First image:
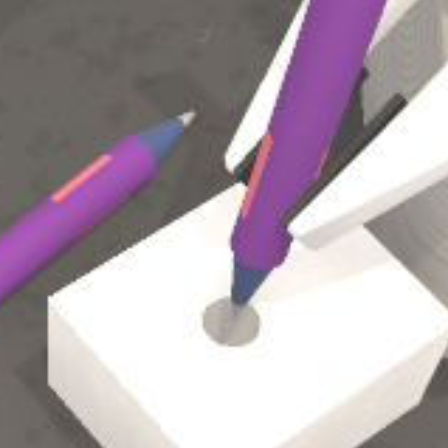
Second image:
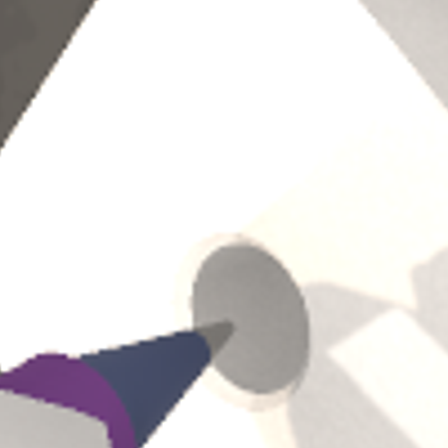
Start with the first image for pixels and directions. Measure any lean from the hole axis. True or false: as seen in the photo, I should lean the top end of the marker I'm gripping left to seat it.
True
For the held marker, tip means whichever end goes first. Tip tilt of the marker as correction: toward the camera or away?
As correction, the tip should be tilted 8° away from the camera.
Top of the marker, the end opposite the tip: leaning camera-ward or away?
Away
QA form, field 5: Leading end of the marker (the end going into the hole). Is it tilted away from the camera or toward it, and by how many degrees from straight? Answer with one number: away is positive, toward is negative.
-8°
